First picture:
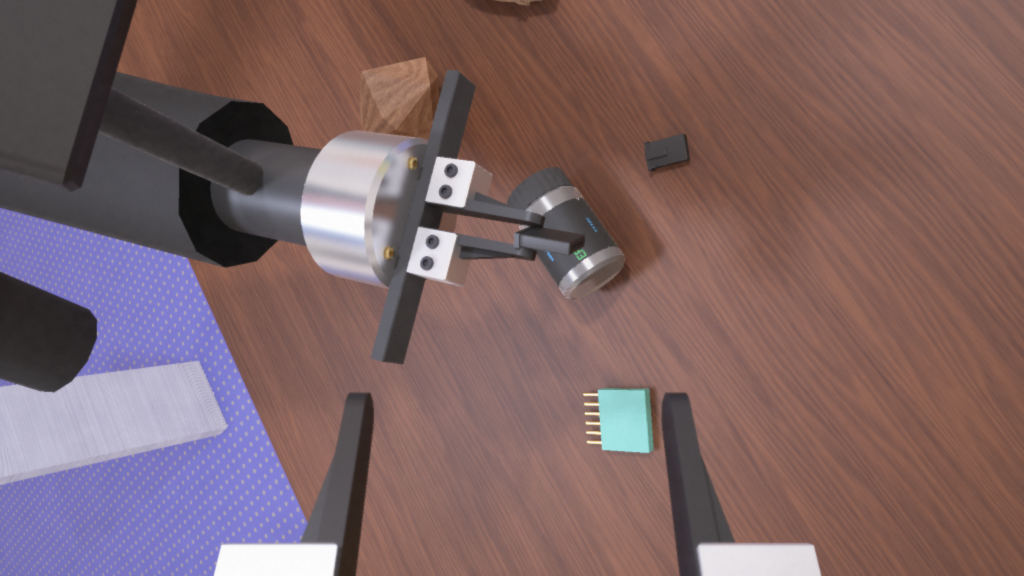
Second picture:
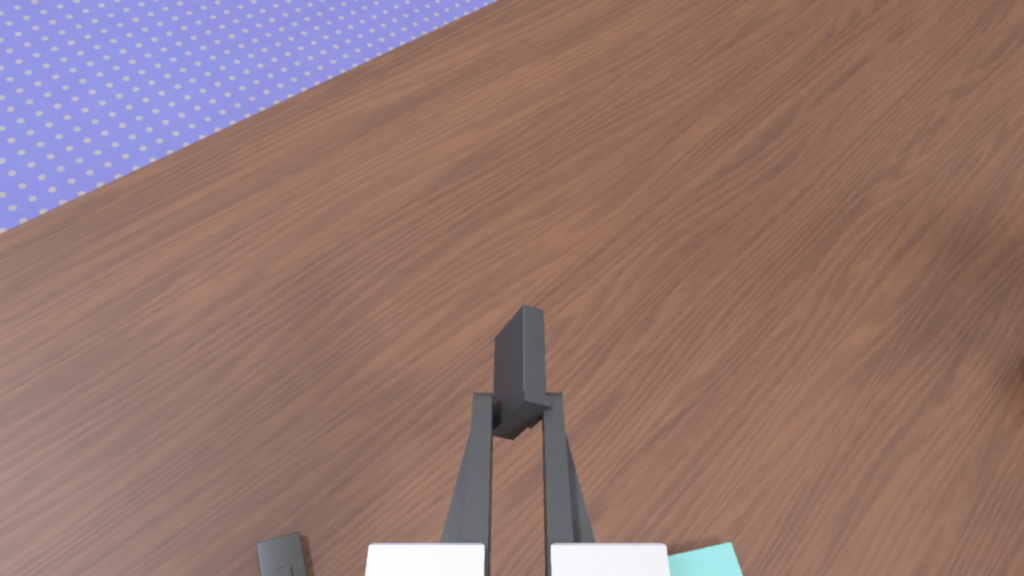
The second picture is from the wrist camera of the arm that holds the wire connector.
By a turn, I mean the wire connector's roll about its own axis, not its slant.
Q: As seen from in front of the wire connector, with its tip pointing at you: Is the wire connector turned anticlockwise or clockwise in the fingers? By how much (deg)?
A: anticlockwise, 26.2 deg

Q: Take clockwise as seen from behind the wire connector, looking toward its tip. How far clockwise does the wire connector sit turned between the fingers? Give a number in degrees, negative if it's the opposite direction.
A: 26.2

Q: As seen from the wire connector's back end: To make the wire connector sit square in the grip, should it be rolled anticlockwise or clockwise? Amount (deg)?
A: anticlockwise, 26.2 deg

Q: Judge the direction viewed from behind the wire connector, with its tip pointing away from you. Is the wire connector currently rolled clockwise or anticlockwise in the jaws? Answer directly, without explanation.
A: clockwise
